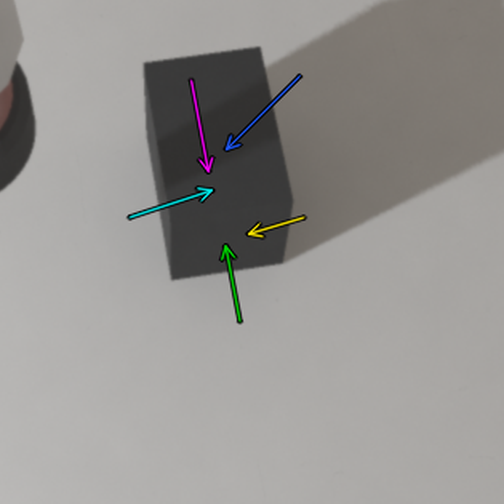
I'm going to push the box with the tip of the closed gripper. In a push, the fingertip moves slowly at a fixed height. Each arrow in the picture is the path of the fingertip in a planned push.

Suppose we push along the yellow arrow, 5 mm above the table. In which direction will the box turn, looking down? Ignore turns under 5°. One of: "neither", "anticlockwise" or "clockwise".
clockwise
